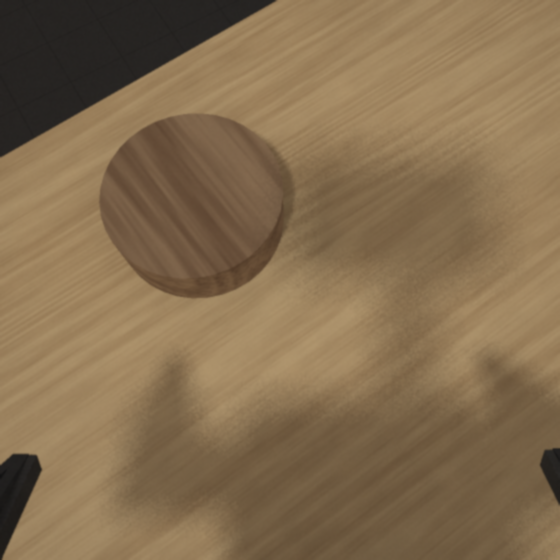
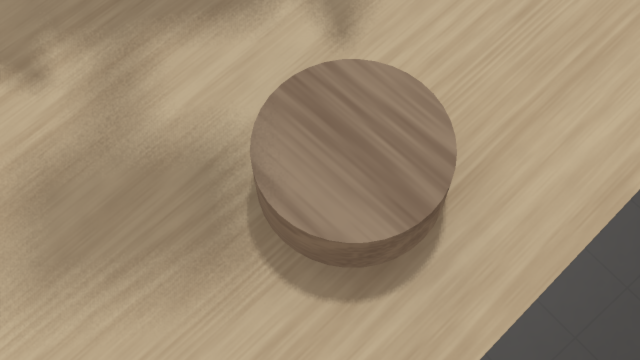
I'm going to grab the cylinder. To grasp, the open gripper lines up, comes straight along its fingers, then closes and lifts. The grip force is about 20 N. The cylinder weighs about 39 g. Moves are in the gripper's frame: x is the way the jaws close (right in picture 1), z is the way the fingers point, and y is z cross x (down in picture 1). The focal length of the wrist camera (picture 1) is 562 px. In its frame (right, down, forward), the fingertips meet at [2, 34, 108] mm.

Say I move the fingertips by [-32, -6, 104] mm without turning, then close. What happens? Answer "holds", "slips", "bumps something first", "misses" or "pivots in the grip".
holds
